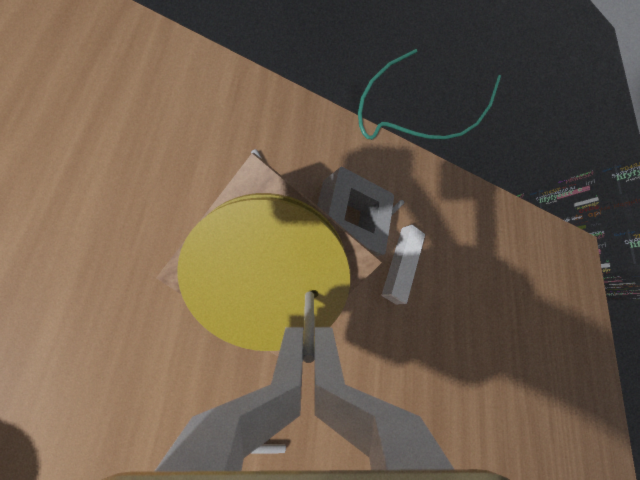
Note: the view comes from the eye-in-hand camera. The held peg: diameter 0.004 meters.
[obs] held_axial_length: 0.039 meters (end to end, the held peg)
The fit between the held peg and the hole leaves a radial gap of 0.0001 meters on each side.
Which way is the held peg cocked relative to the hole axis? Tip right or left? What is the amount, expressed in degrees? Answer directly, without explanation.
0 degrees
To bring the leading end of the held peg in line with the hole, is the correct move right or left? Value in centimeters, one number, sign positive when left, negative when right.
-0.2
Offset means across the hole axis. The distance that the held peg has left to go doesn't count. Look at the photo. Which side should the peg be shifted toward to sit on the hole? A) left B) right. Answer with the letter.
B
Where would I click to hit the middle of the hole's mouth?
(313, 293)
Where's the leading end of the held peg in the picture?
(309, 295)
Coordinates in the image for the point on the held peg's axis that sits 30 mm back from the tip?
(308, 339)
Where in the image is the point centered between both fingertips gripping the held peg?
(308, 341)
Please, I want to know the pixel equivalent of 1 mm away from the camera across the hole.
1.9
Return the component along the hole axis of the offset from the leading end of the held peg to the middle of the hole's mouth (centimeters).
0.2 cm
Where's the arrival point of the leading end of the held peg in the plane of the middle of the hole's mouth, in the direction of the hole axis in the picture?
(309, 292)
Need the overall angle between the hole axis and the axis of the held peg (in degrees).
0 degrees
